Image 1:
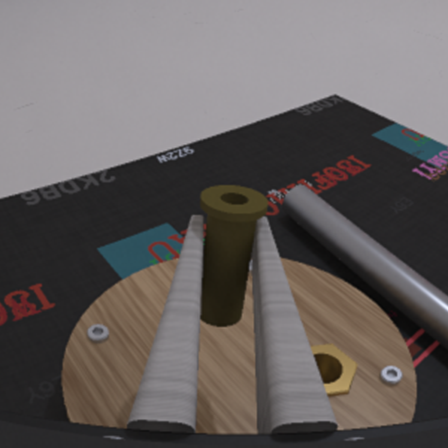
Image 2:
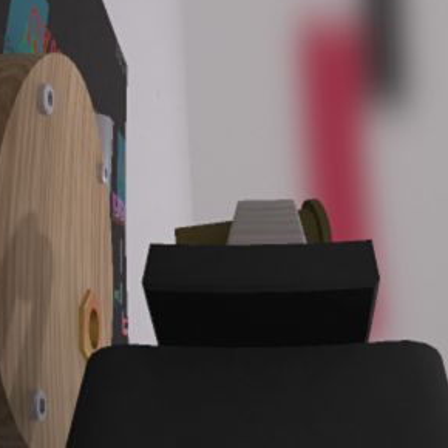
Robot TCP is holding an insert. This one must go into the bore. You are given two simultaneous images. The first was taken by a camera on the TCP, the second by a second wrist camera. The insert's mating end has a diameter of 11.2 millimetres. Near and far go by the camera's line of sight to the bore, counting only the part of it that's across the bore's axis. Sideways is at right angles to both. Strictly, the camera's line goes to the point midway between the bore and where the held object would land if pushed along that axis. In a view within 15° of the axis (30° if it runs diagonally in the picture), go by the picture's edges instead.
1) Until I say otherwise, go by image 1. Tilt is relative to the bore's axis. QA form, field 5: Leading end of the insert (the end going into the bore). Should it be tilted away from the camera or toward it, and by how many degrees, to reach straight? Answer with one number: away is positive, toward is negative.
11°
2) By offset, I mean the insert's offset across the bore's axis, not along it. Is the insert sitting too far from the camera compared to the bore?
No
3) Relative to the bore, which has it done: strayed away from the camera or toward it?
toward
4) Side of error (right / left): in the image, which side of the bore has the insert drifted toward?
Left
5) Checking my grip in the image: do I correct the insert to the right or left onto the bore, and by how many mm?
Right, 29.5 mm
